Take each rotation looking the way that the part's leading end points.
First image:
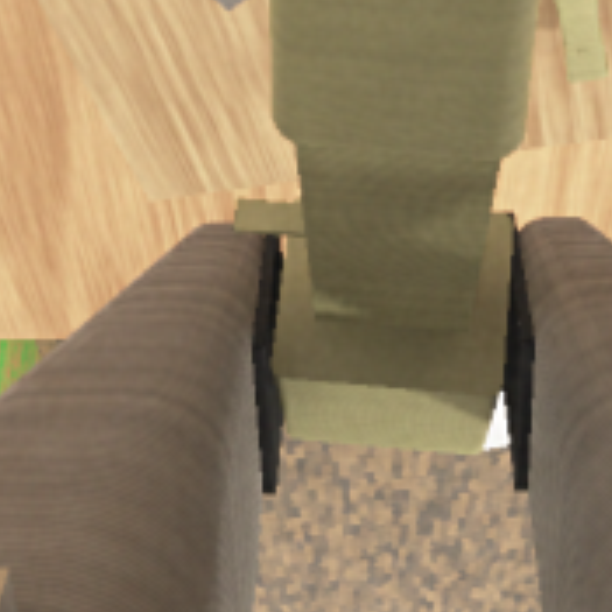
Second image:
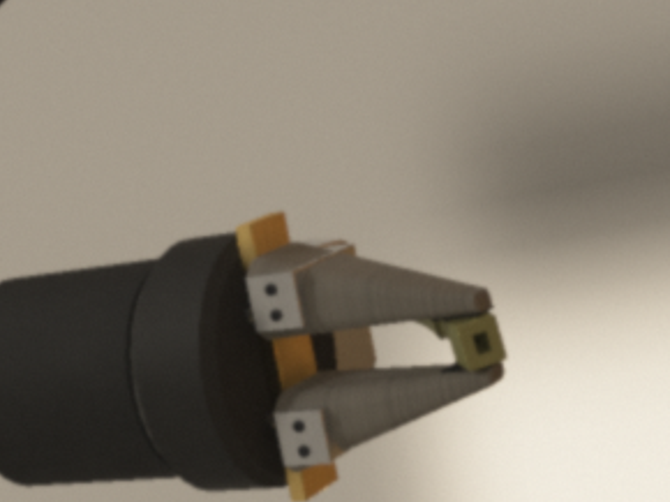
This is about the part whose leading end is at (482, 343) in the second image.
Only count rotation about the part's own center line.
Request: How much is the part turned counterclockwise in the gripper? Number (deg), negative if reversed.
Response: -6
